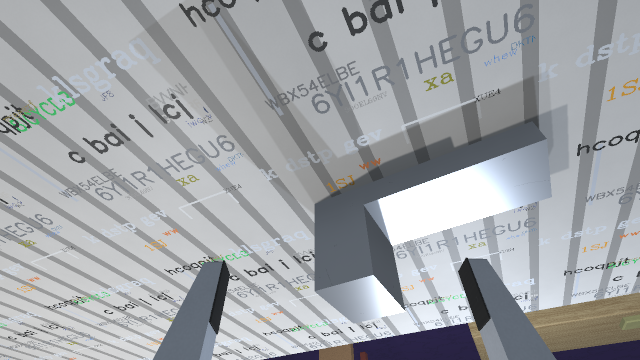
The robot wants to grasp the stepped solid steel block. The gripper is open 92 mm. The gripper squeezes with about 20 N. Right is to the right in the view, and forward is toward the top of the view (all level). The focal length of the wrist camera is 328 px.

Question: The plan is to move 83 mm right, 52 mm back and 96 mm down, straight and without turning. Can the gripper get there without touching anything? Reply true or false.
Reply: false

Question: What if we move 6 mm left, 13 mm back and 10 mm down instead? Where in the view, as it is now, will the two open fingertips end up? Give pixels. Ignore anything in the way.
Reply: [224, 264] and [432, 261]

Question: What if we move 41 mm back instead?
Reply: [244, 312] and [436, 309]

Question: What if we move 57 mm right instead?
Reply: [372, 265] and [605, 263]

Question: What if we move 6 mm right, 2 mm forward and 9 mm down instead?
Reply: [246, 245] and [471, 243]
